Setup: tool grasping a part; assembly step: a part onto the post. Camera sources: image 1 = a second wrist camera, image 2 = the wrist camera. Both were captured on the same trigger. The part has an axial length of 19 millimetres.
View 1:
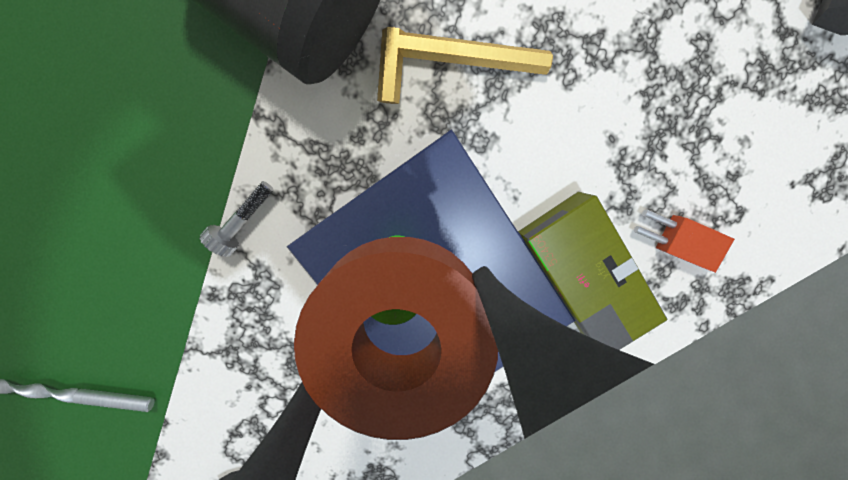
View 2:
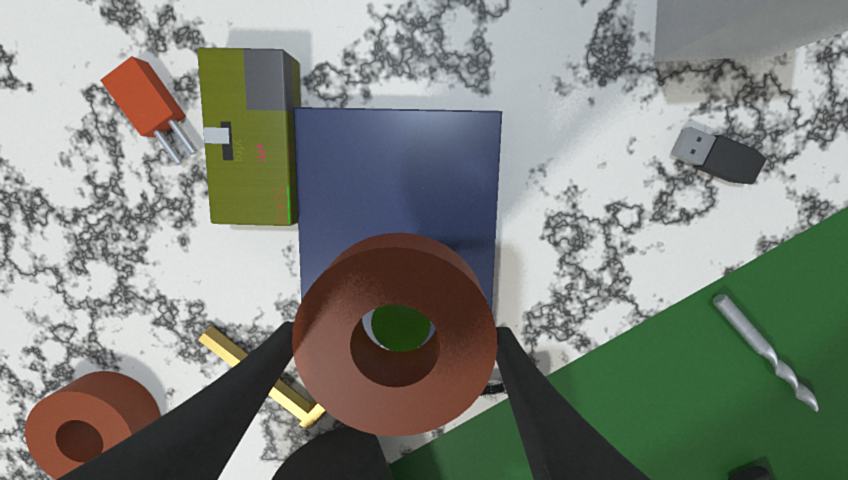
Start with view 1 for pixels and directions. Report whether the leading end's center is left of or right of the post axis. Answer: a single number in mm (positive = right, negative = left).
+3
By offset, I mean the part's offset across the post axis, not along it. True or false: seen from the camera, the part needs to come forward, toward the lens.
True
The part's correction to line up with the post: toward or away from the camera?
Toward
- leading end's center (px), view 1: (401, 320)
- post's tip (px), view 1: (392, 296)
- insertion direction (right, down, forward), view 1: [-0.05, -0.22, 0.97]
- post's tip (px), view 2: (400, 324)
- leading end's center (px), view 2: (400, 316)
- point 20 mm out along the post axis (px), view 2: (393, 353)
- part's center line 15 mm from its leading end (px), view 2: (396, 340)
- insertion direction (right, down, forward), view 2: [0.02, -0.18, 0.98]
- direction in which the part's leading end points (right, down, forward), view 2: [-0.01, -0.21, 0.98]
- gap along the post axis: 8 mm
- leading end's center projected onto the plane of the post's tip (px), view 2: (402, 308)
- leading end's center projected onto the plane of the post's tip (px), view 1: (401, 310)
